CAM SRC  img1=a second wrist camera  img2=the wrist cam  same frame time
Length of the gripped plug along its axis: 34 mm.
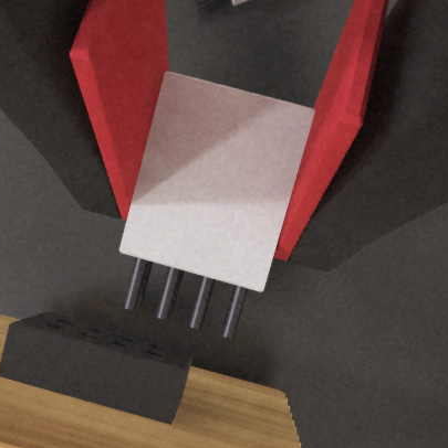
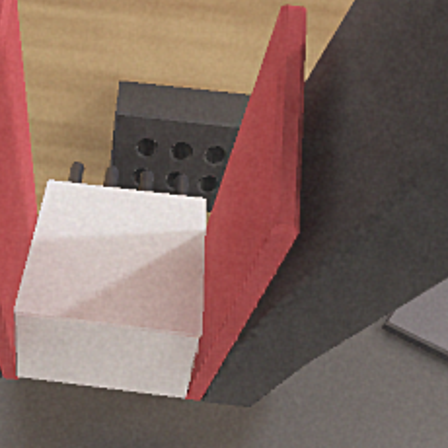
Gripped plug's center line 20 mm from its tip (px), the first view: (214, 192)
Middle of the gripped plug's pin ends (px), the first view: (179, 319)
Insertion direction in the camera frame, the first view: [-0.25, 0.97, 0.06]
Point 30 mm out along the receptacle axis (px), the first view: (157, 145)
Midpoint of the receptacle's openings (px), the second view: (195, 169)

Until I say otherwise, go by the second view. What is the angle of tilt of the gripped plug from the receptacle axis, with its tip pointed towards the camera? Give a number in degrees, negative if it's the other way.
-3

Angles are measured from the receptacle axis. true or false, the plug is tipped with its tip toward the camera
false
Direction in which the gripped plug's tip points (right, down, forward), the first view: [-0.26, 0.96, 0.12]
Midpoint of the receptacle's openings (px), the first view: (109, 337)
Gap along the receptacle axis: 5.3 mm
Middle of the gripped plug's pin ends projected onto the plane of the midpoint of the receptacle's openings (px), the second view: (130, 167)
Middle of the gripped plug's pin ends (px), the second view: (127, 189)

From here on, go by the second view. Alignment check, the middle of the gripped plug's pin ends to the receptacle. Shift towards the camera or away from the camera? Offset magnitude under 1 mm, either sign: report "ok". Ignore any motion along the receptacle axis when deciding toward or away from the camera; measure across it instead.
ok

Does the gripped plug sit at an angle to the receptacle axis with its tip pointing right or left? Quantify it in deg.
1° right

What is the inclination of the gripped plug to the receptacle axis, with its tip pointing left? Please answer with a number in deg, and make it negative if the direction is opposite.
-1

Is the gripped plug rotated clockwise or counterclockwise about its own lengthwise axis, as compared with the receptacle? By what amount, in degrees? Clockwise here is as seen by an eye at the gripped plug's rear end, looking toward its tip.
0°
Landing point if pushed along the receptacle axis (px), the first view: (171, 352)
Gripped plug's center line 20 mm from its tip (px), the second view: (114, 278)
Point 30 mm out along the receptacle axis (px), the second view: (191, 315)

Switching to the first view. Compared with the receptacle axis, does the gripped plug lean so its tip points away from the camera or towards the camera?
Away

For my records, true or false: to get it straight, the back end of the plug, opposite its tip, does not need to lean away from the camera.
False
